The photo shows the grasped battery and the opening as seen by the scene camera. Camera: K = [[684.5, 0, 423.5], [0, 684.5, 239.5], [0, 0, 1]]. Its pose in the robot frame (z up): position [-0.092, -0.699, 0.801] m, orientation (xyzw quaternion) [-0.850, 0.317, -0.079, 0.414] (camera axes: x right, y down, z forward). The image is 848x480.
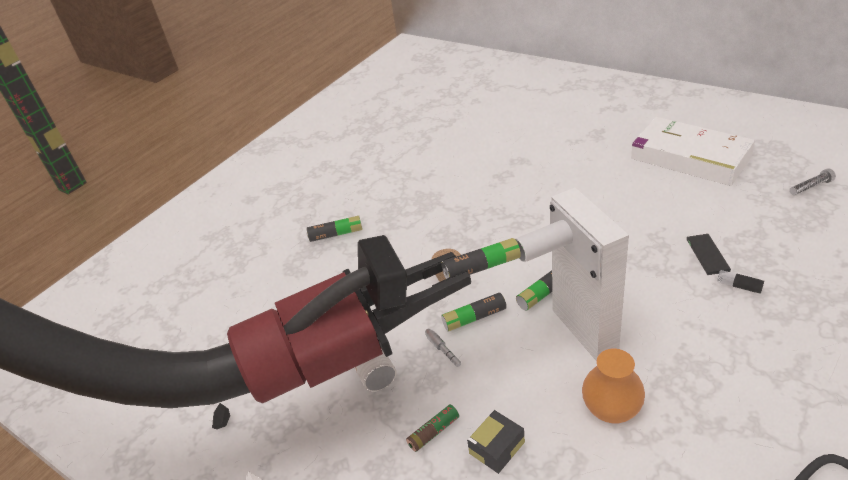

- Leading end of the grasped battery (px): [515, 247]
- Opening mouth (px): [519, 250]
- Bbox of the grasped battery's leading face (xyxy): [511, 237, 520, 258]
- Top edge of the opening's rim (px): [515, 240]
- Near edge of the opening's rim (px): [523, 249]
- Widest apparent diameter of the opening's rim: 22 px
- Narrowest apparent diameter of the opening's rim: 8 px
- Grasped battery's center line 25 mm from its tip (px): [489, 256]
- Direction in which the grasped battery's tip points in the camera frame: [0.93, -0.30, 0.22]
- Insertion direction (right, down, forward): [0.91, -0.35, 0.23]
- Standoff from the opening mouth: 1.7 mm
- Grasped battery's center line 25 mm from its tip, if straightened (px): [489, 258]
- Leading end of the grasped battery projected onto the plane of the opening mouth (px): [517, 247]
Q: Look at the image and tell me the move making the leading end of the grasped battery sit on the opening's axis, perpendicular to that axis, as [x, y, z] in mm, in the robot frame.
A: [-0.7, -3.0, -1.5]
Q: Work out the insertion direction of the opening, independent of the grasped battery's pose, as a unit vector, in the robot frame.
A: [0.97, -0.23, 0.00]
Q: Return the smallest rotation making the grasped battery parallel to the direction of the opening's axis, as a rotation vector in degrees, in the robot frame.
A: [0, -2, 3]
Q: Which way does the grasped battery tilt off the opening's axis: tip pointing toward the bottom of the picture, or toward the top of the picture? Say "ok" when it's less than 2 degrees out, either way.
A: Down
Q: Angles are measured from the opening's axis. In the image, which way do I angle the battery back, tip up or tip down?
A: Tip up
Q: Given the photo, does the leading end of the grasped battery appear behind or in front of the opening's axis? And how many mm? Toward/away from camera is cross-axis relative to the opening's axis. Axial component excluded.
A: Unclear from this view: probably between 7.0 mm in front and 4.0 mm behind. I'd look again from closer, or from another side.
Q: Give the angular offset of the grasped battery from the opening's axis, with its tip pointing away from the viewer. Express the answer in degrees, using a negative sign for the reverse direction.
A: 0
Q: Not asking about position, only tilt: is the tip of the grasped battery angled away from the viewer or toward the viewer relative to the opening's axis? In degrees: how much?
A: 0 degrees
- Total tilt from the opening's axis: 3 degrees
